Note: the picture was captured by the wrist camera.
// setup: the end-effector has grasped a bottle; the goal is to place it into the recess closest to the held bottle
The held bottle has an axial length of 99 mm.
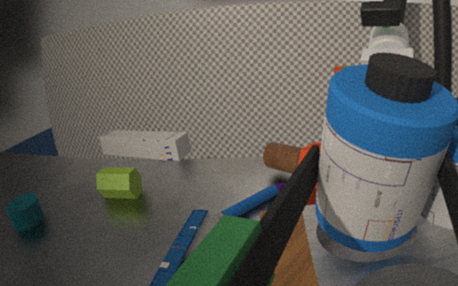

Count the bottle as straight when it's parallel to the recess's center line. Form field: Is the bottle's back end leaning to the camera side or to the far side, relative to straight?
The back end leans 13.7° to the camera side.
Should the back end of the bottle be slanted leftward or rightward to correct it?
It should be slanted leftward.
